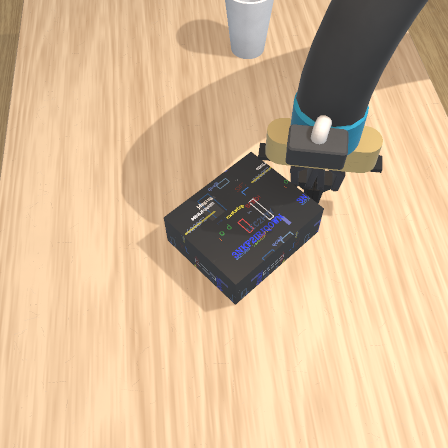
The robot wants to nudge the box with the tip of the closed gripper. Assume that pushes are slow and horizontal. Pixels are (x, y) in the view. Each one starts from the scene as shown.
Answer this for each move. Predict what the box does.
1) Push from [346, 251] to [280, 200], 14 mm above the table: It slides, and turns counterclockwise by about 40° (seen from above).
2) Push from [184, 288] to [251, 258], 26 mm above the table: It slides, and turns counterclockwise by about 25° (seen from above).
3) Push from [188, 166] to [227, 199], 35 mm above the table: It slides along with almost no turn.
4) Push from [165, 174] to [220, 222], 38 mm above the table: It slides, and turns counterclockwise by about 20° (seen from above).
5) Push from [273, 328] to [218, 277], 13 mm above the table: It slides, and turns clockwise by about 25° (seen from above).
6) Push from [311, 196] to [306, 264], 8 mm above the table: It slides, and turns clockwise by about 40° (seen from above).
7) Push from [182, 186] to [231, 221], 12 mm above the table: It slides along with almost no turn.
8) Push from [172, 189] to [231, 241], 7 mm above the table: It slides, and turns counterclockwise by about 20° (seen from above).
